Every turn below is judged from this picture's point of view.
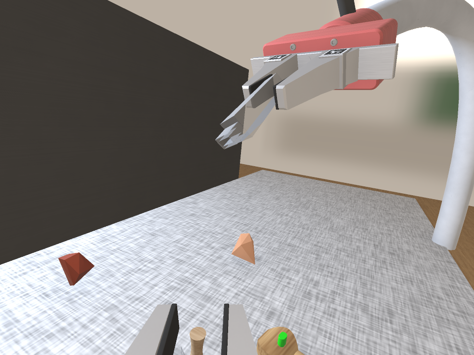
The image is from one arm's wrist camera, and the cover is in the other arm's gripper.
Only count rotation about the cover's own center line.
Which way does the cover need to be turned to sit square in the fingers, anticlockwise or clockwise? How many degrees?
clockwise, 26 deg

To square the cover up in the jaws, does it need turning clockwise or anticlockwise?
clockwise
